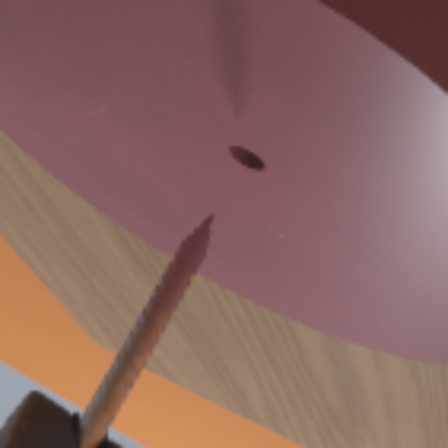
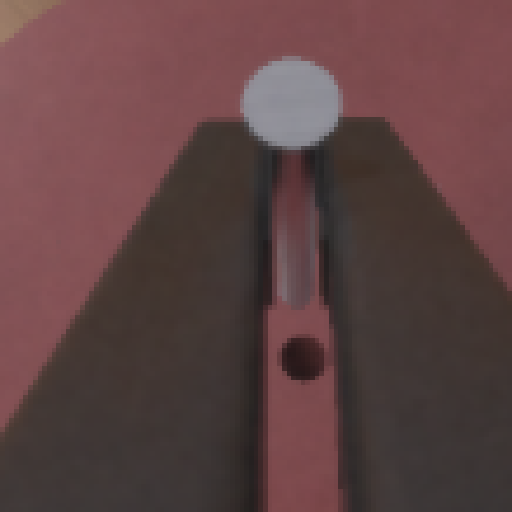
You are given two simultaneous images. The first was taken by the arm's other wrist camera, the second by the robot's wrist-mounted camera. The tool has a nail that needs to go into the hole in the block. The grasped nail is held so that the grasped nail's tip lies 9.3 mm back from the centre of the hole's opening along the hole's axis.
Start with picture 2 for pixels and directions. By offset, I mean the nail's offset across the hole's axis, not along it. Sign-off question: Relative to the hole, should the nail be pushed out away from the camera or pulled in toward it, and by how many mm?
In toward the camera, 2.0 mm
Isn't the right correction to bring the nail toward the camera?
Yes
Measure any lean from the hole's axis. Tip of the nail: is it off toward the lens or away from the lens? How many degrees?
Away from the lens, 5.7°
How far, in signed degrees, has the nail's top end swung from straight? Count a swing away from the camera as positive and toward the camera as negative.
-5.7°
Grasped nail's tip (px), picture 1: (212, 215)
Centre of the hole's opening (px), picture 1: (247, 158)
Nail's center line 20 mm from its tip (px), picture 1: (145, 334)
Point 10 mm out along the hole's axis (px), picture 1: (213, 216)
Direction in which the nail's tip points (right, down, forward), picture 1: [0.51, -0.81, 0.30]
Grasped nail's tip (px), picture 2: (297, 308)
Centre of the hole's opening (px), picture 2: (303, 358)
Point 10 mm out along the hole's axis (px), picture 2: (301, 321)
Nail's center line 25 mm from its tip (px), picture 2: (295, 223)
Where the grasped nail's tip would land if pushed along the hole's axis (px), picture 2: (299, 342)
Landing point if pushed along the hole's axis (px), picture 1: (243, 162)
